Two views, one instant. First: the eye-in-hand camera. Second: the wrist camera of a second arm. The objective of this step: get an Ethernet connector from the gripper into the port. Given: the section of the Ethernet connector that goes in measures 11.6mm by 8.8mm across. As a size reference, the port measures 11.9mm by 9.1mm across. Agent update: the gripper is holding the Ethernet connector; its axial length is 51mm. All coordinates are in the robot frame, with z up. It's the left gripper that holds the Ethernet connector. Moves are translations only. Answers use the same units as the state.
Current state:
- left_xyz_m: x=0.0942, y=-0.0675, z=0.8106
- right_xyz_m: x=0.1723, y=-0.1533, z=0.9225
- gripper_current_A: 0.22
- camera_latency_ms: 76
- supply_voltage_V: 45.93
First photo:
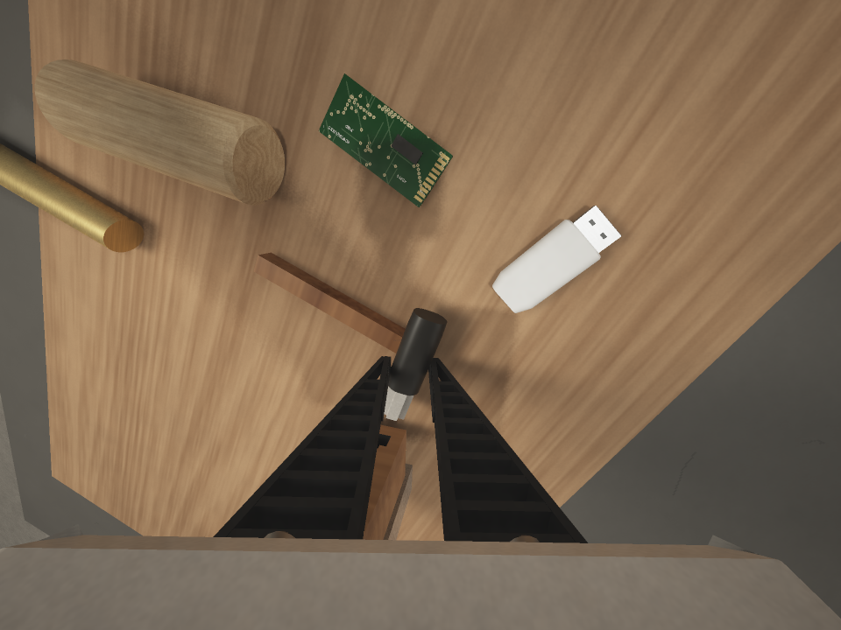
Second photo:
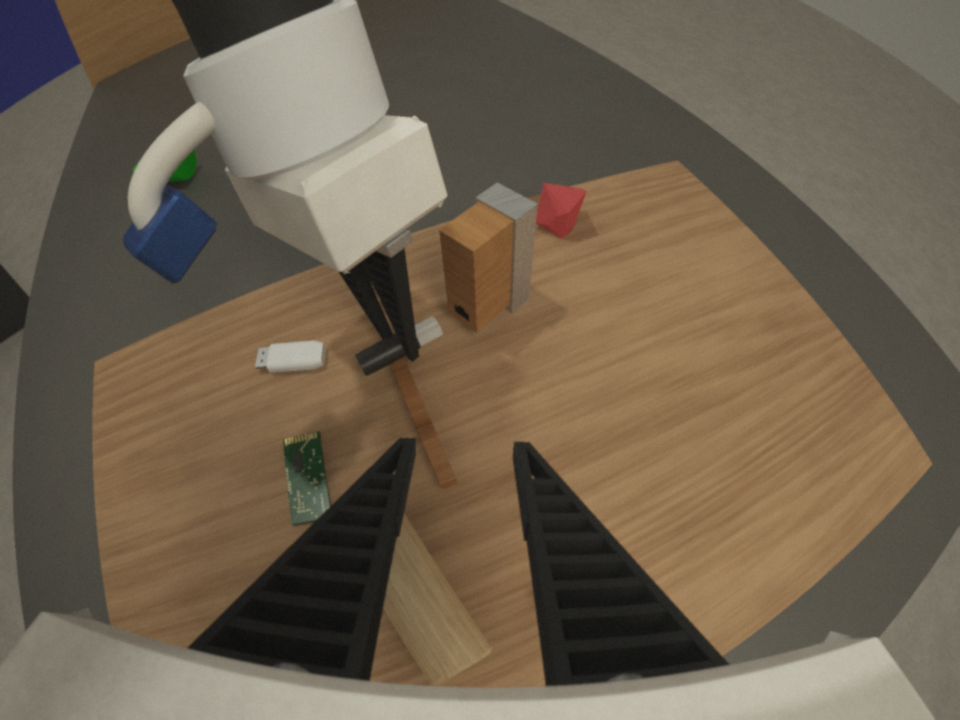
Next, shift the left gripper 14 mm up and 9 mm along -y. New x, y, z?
x=0.0942, y=-0.0765, z=0.8246

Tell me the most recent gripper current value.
0.22 A
